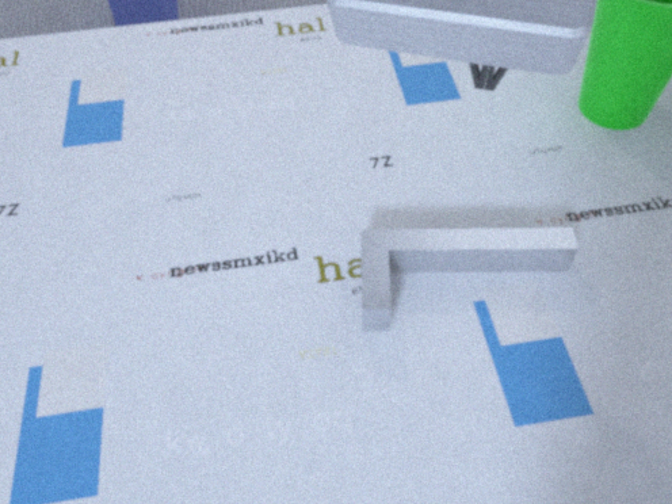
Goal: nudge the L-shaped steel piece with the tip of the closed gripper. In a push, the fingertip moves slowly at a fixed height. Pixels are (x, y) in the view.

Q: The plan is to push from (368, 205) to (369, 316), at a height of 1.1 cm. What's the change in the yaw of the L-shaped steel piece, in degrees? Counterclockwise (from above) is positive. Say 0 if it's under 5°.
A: 38
